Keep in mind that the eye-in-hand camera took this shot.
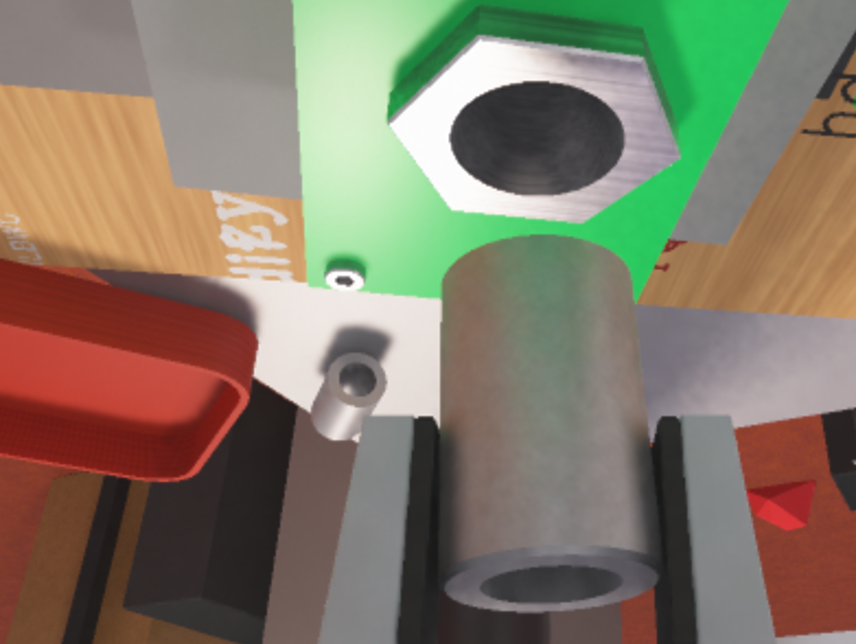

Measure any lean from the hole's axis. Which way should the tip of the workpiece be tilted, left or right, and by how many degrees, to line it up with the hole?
Right, 3 degrees
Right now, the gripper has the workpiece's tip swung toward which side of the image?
Left
